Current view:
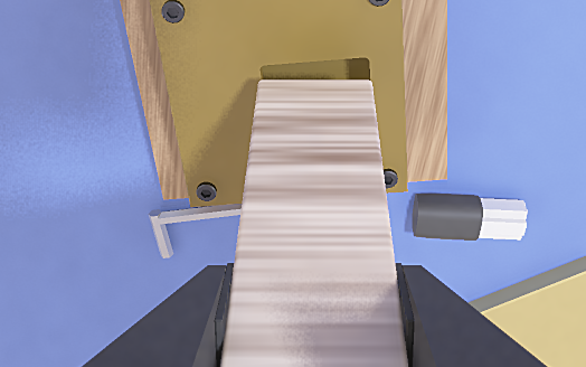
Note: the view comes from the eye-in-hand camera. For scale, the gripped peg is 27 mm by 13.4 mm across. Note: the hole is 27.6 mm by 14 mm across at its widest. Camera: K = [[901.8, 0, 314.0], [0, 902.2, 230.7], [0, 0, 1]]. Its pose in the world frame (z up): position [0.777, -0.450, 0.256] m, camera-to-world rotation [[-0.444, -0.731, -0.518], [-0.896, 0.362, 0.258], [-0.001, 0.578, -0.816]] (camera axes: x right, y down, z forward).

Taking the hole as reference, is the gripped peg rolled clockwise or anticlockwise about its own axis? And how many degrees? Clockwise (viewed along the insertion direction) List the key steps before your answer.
Across its tip, its midline runs from x=263, y=103 to x=366, y=104
Matched to the hole, that would run from x=263, y=107 to x=366, y=99
So it's rolled about 5° clockwise
Answer: 5° clockwise
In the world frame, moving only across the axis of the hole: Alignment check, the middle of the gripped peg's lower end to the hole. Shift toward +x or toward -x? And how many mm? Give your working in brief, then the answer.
Move to the right ≈ 0.3 mm, along [-0.44, -0.90, 0.00]
Move further from the camera ≈ 2.5 mm, along [-0.90, 0.44, 0.00]
x: 0.3 × -0.44 + 2.5 × -0.9 = -2.4 mm
Answer: 2.4 mm -x
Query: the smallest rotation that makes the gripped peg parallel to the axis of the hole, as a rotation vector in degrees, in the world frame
[-1, -2, 0]
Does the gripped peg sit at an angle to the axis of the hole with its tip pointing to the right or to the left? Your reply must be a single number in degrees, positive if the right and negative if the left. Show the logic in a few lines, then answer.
Tip at x=315, y=103
50 mm back along its center line: x=314, y=213
If it were straight, that would be at x=315, y=222
The difference has a component of 0.3 px to the left
At about 5.13 px/mm, that's 0.3 / 5.13 = 0.1 mm
Its back end leans asin(0.1 / 50) = 0° that way
Answer: 0
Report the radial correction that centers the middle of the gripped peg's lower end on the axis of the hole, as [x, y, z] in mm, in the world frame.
[-2.4, 0.8, 0.0]
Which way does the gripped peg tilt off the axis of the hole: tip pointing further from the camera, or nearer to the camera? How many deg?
2° further
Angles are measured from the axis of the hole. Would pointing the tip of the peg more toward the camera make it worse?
No
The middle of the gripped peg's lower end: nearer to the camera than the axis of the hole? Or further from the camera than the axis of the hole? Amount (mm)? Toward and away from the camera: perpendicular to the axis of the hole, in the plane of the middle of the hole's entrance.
2.5 mm nearer
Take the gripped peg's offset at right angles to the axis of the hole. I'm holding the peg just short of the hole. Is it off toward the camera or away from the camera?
It's off toward the camera.
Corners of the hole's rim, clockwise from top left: x=259, y=65, x=369, y=57, x=371, y=107, x=266, y=115
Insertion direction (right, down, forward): [0.00, -0.58, 0.82]
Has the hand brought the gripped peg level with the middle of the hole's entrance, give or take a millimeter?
No
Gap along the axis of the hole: 14.4 mm
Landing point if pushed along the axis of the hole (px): x=315, y=77
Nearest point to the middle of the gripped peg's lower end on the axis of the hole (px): x=316, y=113
